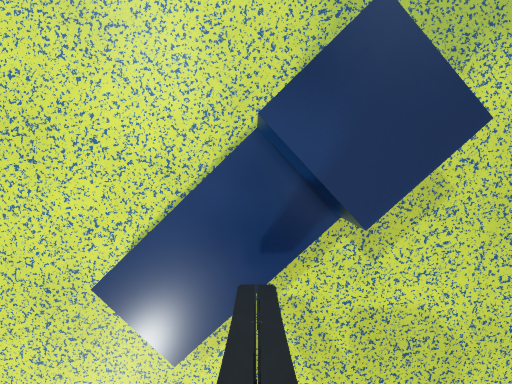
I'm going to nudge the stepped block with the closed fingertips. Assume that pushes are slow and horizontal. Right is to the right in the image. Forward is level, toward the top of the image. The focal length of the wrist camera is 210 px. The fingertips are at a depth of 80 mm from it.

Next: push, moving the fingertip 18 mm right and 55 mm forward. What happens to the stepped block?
It slides along with almost no turn.

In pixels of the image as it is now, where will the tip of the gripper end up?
(306, 141)

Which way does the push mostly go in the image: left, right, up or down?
up

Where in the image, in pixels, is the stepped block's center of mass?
(282, 188)

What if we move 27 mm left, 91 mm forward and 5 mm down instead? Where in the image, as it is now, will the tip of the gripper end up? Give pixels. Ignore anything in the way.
(180, 40)
